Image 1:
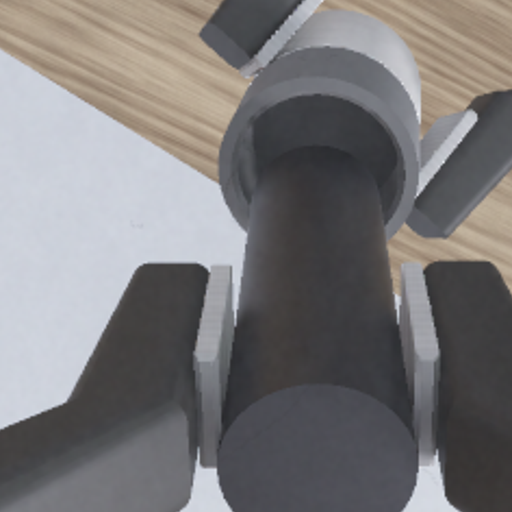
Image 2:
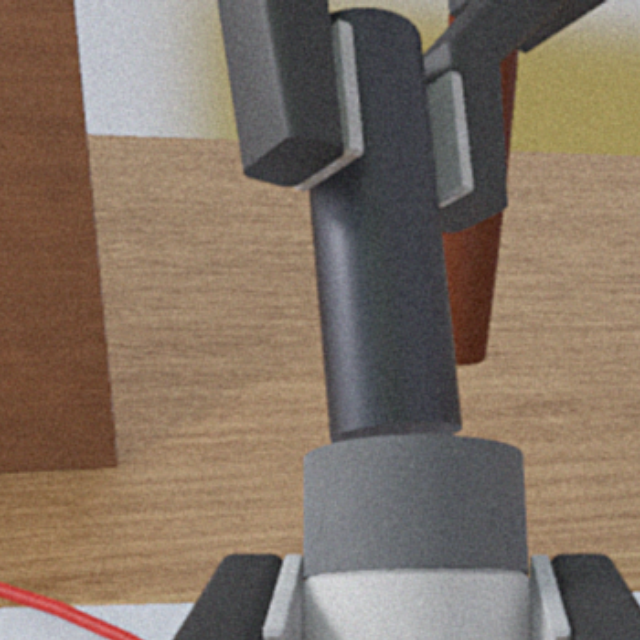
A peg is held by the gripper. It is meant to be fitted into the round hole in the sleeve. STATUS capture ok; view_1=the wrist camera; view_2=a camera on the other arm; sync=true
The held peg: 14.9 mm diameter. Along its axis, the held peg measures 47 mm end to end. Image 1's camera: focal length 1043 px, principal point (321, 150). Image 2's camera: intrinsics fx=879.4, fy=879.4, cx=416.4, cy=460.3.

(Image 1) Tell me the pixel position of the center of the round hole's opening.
(317, 173)
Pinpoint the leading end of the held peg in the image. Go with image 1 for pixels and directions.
(316, 205)
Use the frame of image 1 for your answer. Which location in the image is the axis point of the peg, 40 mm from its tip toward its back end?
(317, 416)
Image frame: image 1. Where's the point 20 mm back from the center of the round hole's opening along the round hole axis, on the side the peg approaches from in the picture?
(297, 251)
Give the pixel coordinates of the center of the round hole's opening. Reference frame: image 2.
(413, 459)
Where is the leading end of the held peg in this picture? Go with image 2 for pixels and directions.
(396, 435)
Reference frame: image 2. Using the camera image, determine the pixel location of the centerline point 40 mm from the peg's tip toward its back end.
(364, 99)
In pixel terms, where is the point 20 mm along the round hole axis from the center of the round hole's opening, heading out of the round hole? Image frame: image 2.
(410, 286)
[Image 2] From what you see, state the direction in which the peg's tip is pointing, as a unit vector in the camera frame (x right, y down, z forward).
[0.10, 0.99, -0.13]
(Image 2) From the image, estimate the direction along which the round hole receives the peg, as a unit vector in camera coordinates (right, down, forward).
[0.02, 0.98, -0.20]
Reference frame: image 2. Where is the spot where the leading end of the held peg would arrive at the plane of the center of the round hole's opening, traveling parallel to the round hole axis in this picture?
(397, 463)
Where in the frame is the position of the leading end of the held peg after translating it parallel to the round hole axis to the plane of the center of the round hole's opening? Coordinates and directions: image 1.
(318, 194)
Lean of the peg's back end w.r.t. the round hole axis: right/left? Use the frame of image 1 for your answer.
Right
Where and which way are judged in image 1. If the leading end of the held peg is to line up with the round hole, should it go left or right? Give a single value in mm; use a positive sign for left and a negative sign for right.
0.7
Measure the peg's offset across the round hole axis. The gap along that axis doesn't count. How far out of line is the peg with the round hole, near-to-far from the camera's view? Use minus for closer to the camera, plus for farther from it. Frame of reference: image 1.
+2.5 mm
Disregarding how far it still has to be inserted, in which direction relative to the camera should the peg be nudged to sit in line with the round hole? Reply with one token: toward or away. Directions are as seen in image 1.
toward
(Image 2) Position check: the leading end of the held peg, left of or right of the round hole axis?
Left
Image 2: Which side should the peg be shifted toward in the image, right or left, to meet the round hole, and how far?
Right, 1.8 mm
